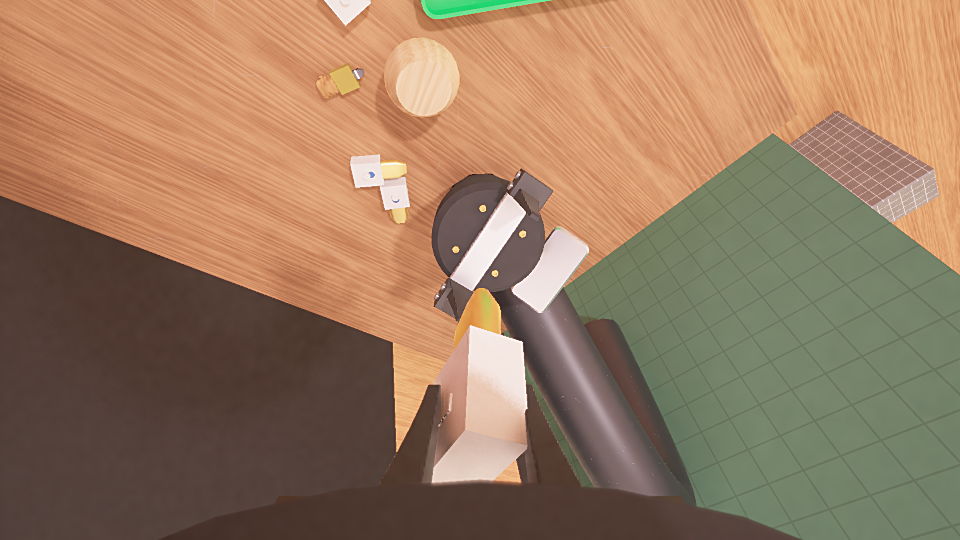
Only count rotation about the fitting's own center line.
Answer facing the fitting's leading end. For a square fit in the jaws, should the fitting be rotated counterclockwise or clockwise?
clockwise
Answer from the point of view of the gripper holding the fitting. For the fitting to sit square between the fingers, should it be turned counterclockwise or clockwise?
counterclockwise
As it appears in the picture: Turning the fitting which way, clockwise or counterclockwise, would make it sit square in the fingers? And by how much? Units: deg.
counterclockwise, 24°
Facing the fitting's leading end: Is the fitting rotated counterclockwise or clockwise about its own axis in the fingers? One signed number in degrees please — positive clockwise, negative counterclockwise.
-24
